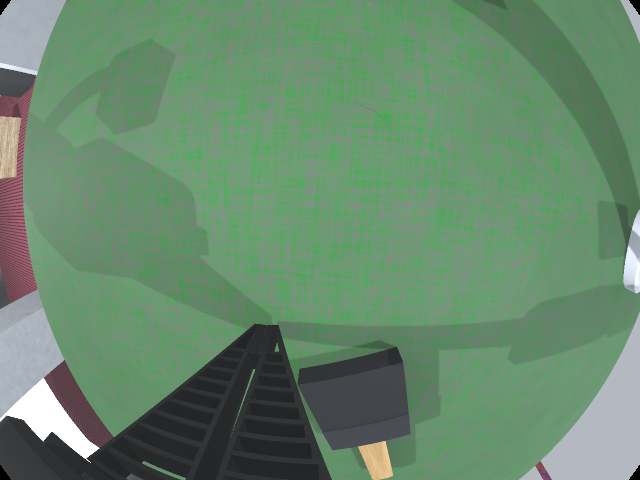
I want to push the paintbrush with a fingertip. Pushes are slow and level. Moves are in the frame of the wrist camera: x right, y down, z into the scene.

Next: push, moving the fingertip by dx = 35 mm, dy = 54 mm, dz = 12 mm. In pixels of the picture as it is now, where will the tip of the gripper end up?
[340, 409]

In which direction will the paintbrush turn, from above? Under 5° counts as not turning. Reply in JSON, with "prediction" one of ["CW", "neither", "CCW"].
{"prediction": "neither"}
